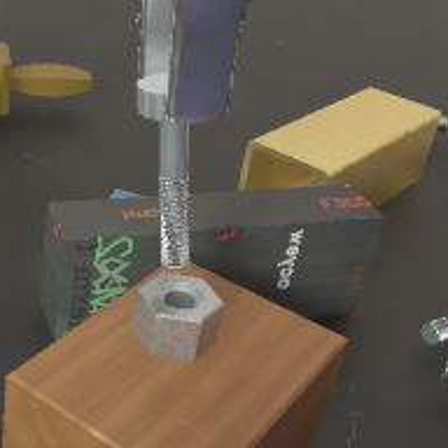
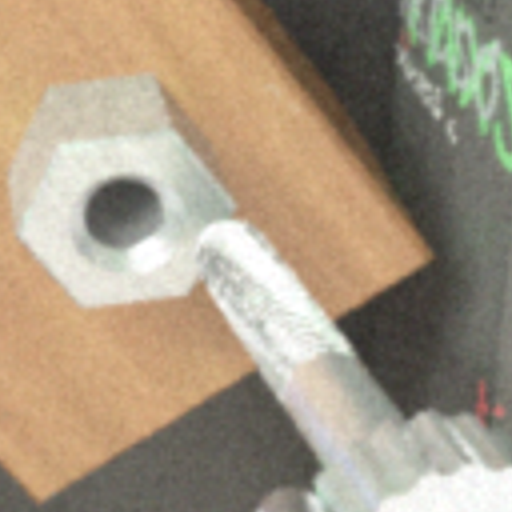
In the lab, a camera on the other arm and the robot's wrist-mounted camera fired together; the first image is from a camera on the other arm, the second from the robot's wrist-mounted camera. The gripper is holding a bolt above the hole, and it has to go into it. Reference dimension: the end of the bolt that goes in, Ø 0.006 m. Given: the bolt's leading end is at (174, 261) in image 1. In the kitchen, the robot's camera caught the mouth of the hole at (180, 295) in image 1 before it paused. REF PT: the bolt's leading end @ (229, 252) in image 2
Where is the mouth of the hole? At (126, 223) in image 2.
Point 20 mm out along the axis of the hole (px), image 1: (196, 214)
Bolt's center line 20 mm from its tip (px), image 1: (174, 178)
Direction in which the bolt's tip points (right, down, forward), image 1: [0.08, 0.89, 0.45]
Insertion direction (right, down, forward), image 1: [-0.06, 0.85, 0.52]
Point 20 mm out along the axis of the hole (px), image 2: (167, 379)
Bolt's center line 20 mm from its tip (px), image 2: (321, 383)
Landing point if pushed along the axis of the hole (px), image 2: (221, 231)
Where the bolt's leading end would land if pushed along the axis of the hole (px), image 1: (172, 273)
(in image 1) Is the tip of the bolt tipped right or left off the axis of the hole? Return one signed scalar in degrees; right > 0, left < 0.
+9
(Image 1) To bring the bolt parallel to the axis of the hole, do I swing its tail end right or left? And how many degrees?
9° right
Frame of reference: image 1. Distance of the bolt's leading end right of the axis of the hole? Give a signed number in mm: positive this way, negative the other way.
-2.6
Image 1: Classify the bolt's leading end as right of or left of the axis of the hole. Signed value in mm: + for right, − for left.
-2.6
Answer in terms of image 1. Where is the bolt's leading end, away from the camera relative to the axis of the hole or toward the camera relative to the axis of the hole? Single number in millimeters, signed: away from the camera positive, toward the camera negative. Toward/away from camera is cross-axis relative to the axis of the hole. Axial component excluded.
+7.4
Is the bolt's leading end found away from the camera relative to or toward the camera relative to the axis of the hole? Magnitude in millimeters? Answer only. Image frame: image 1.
7.4 mm away
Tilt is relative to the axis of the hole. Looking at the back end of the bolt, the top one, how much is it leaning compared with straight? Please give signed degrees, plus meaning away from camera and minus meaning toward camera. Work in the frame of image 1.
+2°
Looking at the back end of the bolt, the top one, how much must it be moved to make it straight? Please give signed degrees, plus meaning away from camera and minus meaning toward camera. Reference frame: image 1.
-2°
